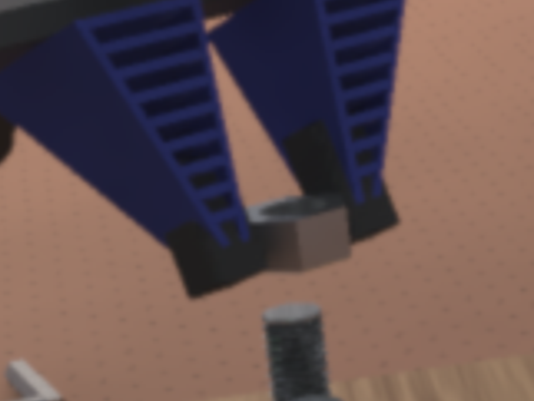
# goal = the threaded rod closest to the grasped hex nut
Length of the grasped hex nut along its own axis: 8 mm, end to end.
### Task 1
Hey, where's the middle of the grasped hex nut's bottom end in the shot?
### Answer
[299, 259]
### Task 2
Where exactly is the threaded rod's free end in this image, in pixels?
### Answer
[291, 311]
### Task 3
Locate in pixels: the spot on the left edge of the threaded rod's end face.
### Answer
[261, 315]
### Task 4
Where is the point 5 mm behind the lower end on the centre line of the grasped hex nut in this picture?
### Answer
[295, 228]
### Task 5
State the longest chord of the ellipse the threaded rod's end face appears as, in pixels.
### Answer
61 px
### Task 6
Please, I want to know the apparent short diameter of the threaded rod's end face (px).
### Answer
17 px
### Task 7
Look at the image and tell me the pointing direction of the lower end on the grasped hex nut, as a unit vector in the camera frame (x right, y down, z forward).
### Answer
[0.10, 0.98, 0.17]
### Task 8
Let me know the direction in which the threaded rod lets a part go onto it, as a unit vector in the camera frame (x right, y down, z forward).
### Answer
[0.08, 0.98, 0.18]
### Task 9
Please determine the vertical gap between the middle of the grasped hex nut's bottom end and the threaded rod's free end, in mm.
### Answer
7.8 mm
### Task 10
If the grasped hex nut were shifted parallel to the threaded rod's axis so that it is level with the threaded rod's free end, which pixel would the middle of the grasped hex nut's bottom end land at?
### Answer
[304, 306]
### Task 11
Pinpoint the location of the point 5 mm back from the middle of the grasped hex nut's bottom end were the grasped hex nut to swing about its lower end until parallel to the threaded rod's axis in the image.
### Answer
[296, 229]
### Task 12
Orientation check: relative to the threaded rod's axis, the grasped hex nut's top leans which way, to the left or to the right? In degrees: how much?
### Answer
Left, 1°
